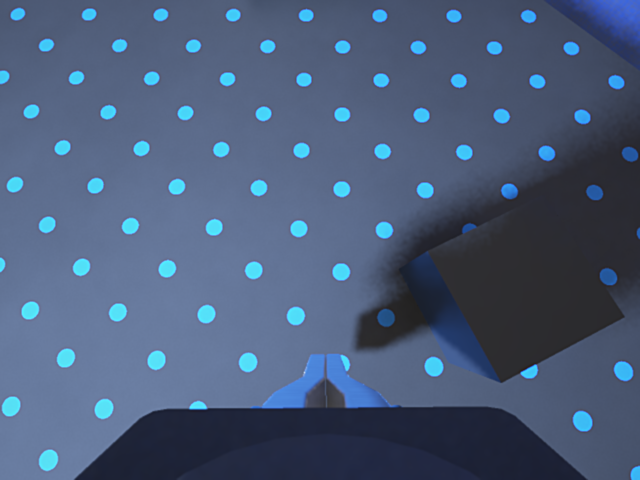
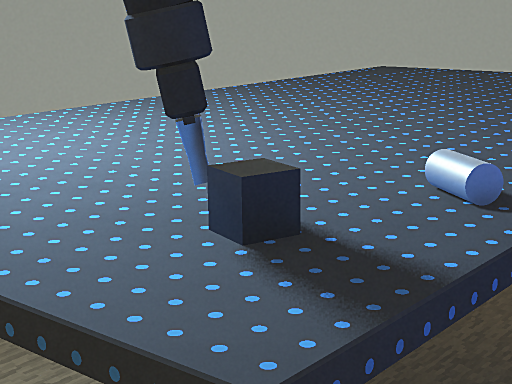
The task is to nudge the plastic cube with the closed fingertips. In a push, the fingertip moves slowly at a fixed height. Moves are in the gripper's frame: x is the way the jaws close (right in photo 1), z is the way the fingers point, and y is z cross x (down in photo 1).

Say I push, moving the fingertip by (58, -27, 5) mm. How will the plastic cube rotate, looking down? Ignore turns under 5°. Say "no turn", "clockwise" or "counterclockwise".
no turn
